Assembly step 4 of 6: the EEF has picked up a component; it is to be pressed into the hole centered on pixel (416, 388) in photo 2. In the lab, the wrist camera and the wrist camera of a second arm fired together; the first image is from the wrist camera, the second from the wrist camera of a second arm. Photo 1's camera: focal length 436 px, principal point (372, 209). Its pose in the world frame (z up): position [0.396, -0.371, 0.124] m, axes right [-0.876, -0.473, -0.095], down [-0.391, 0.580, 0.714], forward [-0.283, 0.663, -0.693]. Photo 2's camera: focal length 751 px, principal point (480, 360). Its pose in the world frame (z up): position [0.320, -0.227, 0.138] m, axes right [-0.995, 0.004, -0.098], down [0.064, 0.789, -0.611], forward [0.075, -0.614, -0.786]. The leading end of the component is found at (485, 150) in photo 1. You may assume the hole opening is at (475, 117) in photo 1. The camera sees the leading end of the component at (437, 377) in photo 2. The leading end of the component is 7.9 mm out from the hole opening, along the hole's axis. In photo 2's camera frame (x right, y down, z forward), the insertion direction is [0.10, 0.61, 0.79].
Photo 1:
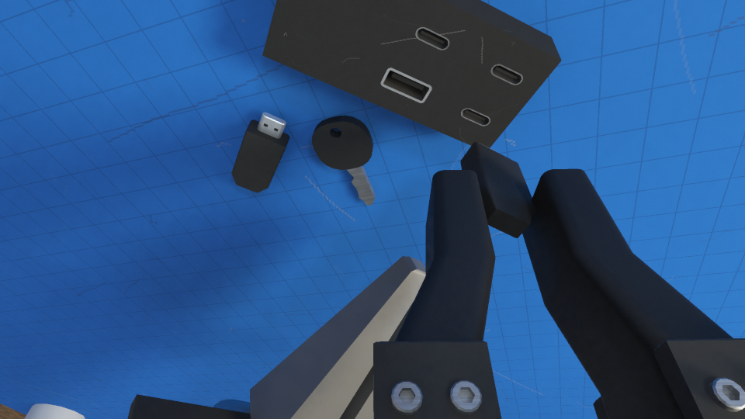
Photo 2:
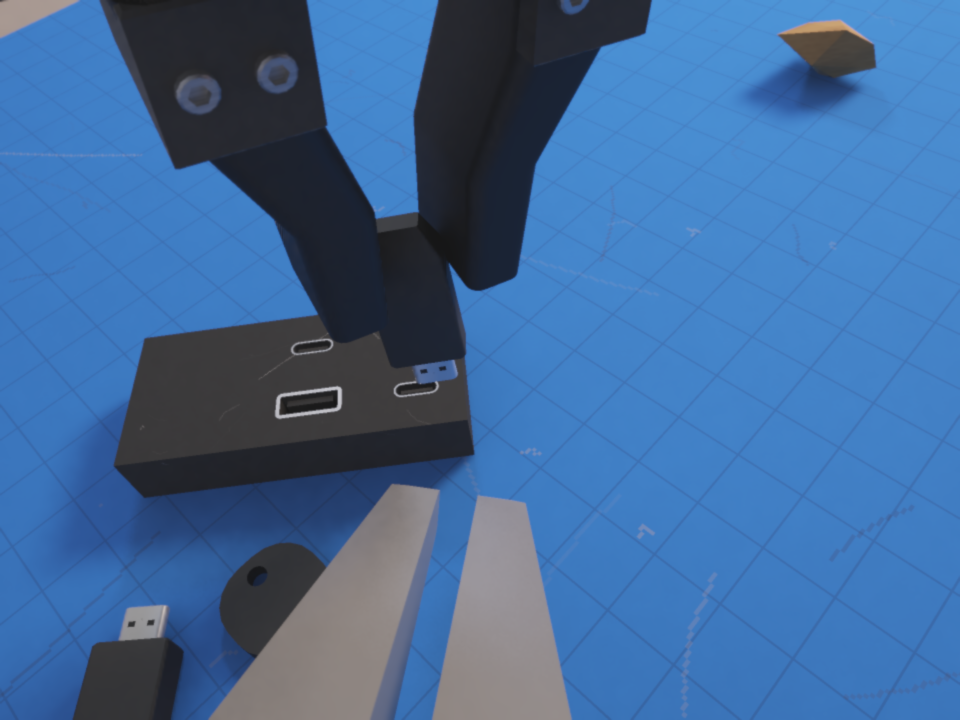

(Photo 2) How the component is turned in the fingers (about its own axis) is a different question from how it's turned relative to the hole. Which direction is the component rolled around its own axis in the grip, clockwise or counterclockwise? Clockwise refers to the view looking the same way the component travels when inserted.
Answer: clockwise

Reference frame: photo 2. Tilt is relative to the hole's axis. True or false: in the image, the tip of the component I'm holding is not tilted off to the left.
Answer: True

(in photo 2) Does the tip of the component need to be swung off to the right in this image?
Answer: No.

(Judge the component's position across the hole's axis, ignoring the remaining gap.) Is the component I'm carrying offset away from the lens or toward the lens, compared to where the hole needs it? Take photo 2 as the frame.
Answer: It's offset toward the lens.

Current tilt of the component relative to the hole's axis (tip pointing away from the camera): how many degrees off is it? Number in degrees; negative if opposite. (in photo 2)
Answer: -10.9

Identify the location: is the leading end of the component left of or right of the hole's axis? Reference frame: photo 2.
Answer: right

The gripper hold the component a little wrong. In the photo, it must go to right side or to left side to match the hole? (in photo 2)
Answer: Left side
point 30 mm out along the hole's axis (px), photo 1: (484, 187)
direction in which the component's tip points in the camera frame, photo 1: [0.08, -0.57, 0.82]
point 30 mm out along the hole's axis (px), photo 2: (387, 288)
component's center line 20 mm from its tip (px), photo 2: (413, 296)
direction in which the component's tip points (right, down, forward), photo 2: [0.17, 0.73, 0.66]
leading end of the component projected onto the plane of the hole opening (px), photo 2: (442, 401)
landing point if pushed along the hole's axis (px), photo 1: (483, 134)
